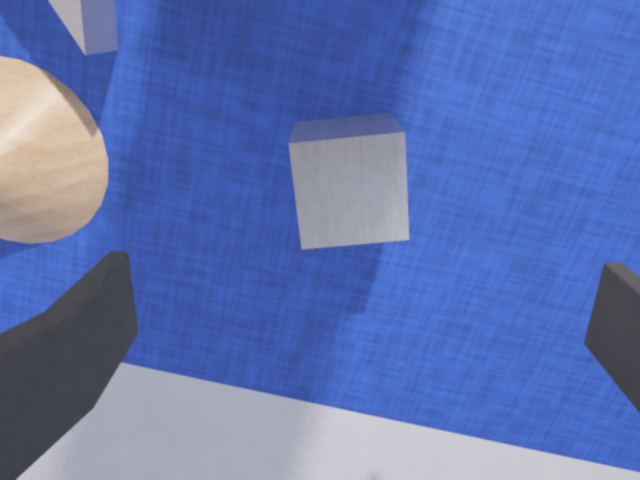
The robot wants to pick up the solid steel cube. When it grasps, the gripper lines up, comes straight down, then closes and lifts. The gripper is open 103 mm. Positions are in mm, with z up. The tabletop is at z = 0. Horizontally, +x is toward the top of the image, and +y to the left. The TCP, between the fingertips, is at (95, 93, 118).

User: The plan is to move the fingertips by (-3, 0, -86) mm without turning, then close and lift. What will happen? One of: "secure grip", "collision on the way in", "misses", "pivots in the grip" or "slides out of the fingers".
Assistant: secure grip
